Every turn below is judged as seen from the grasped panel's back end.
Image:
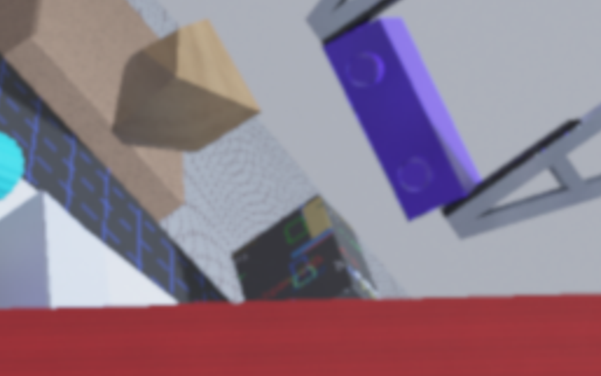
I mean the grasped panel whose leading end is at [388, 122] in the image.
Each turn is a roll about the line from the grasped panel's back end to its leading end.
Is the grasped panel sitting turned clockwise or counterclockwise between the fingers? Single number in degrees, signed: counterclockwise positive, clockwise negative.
9

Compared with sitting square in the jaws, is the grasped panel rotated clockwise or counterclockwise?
counterclockwise
